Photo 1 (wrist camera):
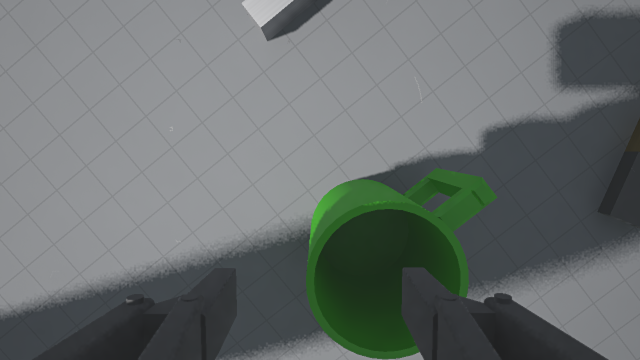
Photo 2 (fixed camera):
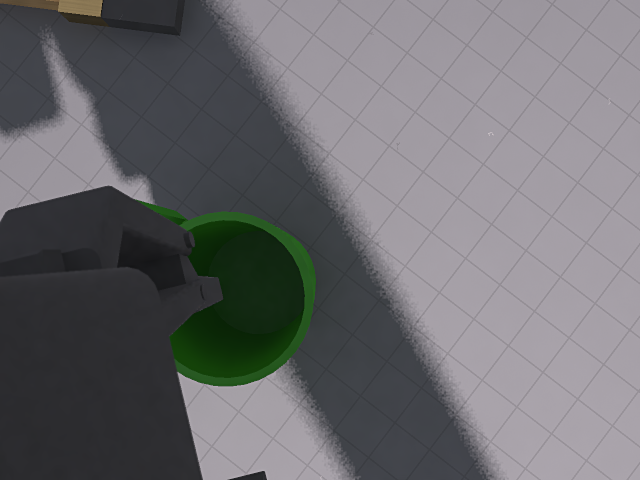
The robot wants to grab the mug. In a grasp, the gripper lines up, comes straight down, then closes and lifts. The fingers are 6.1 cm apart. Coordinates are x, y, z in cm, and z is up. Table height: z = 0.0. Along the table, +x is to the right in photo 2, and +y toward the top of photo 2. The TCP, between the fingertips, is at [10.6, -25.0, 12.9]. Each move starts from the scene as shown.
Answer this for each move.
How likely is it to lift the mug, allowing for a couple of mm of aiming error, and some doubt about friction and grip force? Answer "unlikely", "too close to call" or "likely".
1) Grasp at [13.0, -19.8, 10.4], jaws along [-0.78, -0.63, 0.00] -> too close to call
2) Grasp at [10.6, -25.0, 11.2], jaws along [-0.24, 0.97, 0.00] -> unlikely
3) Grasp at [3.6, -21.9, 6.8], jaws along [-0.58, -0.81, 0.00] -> unlikely
